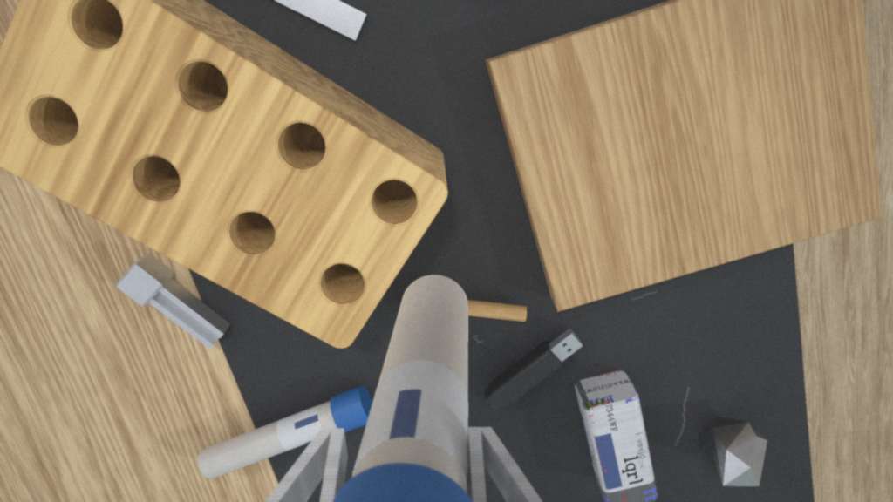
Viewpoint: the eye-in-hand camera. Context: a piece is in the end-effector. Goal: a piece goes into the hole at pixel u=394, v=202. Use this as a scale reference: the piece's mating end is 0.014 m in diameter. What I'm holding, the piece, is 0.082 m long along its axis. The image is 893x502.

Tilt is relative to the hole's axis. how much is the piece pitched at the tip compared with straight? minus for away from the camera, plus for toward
-2°
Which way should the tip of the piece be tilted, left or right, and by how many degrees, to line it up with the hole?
Left, 4 degrees
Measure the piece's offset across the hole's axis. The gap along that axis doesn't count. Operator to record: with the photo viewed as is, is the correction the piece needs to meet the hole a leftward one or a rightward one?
Leftward
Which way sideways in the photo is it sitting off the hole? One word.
right
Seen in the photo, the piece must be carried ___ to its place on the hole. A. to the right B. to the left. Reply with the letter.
B
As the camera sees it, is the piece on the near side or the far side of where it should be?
the far side
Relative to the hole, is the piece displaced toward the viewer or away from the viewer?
Away from the viewer
